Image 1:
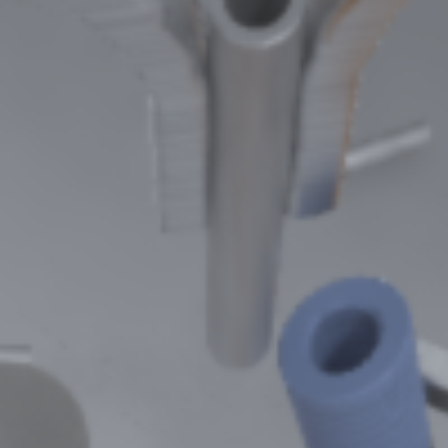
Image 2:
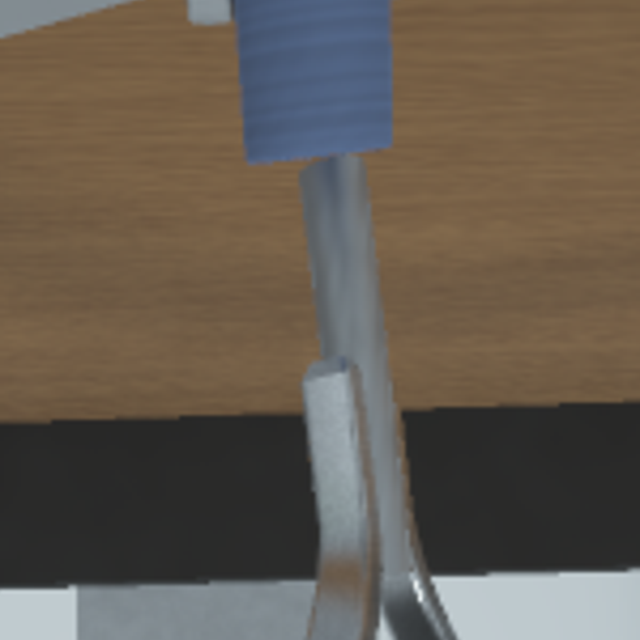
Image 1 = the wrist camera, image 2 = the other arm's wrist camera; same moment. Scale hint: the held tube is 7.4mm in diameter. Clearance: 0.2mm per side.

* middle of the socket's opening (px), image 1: (342, 337)
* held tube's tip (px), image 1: (239, 336)
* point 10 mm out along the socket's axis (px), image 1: (326, 269)
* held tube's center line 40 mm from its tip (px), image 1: (254, 54)
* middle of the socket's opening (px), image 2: (318, 156)
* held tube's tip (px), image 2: (331, 169)
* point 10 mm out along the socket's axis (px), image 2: (322, 262)
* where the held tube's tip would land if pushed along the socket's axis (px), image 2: (331, 155)
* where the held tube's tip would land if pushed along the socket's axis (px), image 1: (242, 344)
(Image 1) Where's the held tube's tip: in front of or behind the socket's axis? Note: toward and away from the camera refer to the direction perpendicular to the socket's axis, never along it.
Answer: behind
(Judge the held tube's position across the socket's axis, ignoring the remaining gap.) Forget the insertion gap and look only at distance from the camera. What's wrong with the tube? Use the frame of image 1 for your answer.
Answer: Too far from the camera.
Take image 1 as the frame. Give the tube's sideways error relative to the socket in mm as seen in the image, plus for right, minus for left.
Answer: -10.6 mm
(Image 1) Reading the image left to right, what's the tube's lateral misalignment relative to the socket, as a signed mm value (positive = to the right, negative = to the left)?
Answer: -10.6 mm
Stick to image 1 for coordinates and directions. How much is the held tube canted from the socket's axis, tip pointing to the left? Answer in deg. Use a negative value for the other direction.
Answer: +13.0
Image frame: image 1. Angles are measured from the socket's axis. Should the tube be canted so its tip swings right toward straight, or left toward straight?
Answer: Right
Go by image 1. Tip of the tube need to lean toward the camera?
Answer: Yes
